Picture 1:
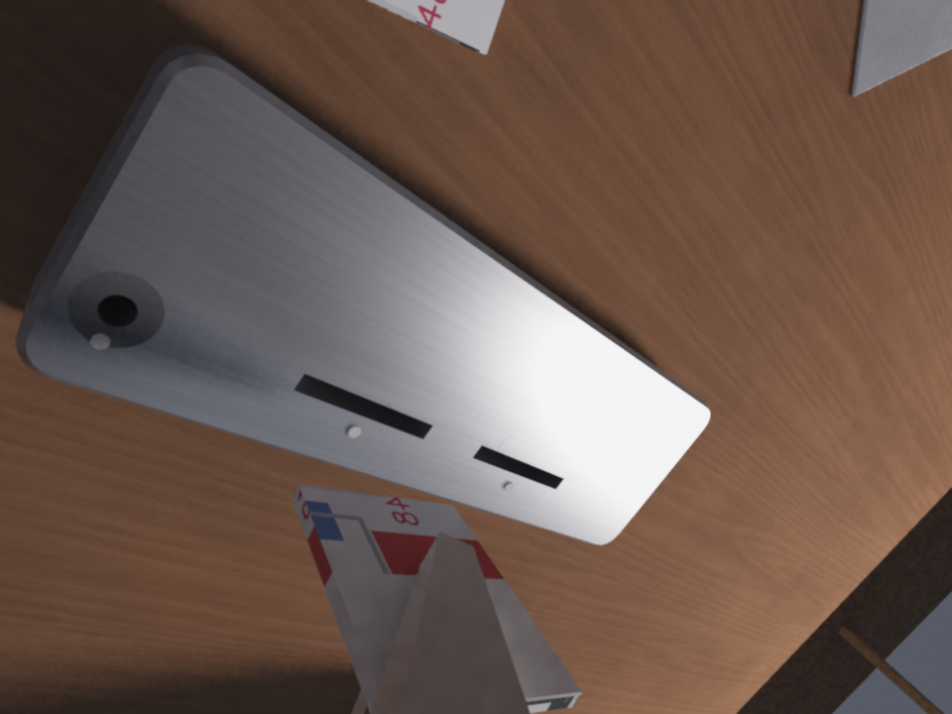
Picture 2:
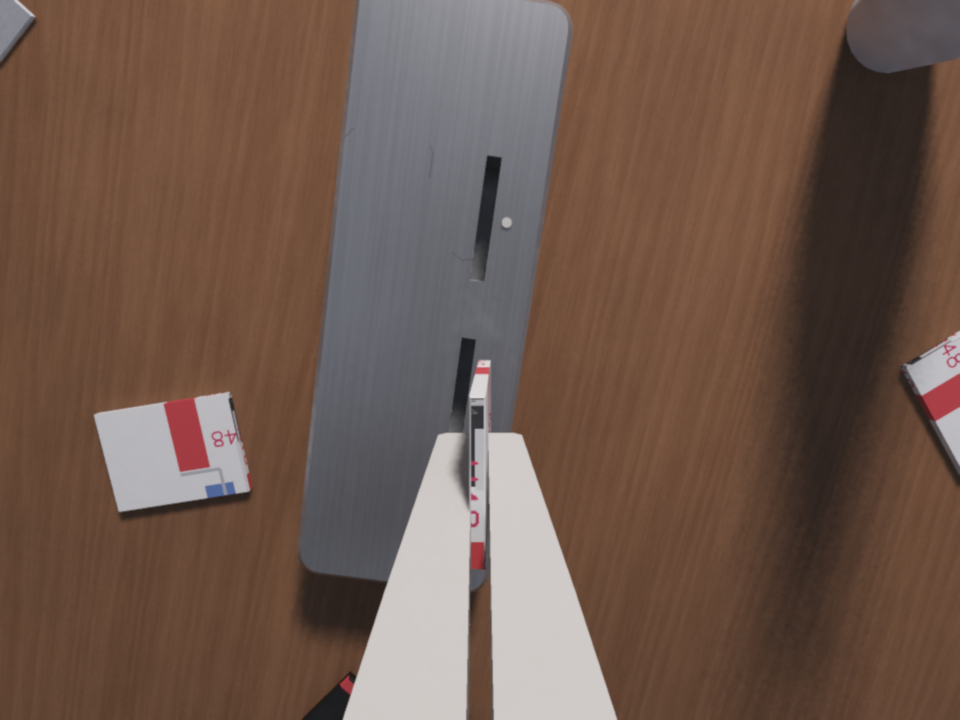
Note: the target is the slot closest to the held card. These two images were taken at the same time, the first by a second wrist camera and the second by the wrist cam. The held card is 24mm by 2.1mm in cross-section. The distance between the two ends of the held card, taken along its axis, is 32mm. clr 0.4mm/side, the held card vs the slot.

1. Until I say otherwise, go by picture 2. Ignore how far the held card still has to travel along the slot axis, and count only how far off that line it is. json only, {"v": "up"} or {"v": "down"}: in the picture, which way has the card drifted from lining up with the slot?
{"v": "down"}

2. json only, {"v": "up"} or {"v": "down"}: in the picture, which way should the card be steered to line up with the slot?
{"v": "up"}

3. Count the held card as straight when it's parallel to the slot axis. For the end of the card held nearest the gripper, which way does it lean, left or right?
left

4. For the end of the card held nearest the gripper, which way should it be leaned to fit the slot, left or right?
right

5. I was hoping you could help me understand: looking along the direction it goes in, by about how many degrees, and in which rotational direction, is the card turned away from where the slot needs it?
8° counterclockwise

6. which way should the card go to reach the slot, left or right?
left

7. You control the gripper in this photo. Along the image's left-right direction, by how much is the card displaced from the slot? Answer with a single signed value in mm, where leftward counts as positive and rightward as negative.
-4.8 mm

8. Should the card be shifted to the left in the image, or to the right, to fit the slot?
It should be shifted to the left.
